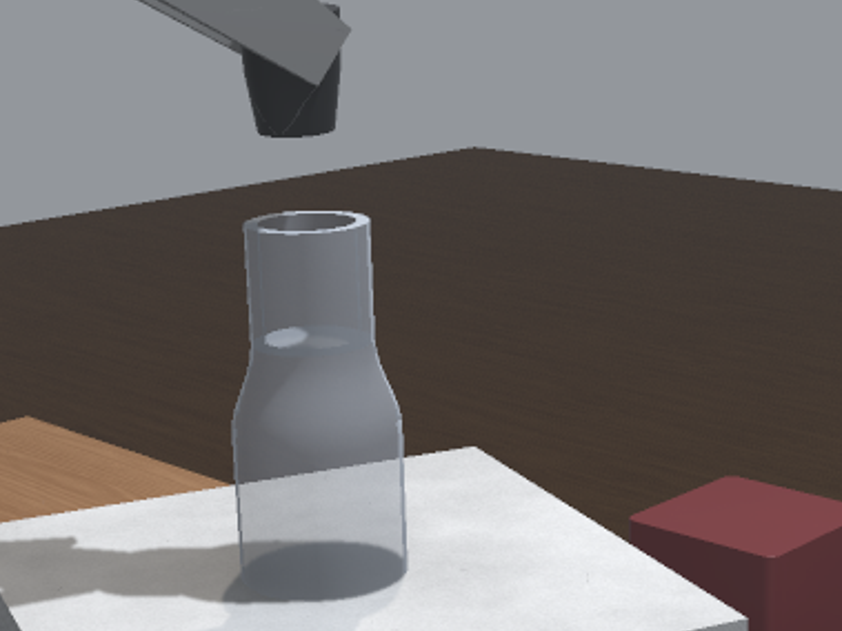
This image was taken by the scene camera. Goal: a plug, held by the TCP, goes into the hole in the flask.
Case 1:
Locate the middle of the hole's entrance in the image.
(306, 221)

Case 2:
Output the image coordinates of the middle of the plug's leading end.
(296, 130)

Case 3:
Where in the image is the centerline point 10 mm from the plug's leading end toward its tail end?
(293, 84)

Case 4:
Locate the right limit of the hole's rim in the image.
(356, 219)

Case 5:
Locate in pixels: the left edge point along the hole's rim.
(256, 224)

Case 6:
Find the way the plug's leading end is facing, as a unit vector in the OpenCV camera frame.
[0.03, 0.94, 0.33]

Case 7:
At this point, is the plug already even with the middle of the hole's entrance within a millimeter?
no

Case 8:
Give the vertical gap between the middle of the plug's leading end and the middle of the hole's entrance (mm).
19.7 mm

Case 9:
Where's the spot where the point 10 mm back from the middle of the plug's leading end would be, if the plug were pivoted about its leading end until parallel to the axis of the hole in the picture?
(293, 84)

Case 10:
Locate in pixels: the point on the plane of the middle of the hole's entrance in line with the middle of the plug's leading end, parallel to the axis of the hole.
(301, 219)

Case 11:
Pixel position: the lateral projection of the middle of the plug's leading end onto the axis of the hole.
(302, 132)

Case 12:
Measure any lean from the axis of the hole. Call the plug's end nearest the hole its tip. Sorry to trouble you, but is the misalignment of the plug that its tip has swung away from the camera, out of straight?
Yes

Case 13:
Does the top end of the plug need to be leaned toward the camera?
No

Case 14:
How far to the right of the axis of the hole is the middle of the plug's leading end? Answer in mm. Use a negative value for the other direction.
-1.2

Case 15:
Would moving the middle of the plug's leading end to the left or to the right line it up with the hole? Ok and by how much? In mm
right, 1.2 mm

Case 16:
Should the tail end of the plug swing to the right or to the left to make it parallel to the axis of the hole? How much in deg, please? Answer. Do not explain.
right, 1°

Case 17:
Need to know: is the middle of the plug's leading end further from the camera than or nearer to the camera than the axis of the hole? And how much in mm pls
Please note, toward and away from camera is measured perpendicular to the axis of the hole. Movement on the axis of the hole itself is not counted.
Unclear from this view: probably between 5.0 mm nearer and 7.0 mm further. I'd look again from closer, or from another side.
